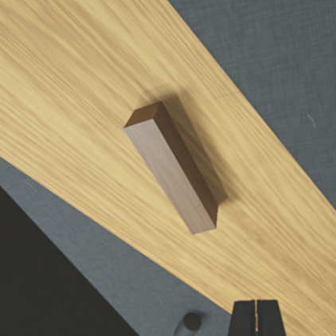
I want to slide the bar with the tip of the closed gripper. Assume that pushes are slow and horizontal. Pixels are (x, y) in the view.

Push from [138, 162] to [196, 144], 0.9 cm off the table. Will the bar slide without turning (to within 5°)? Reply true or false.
false
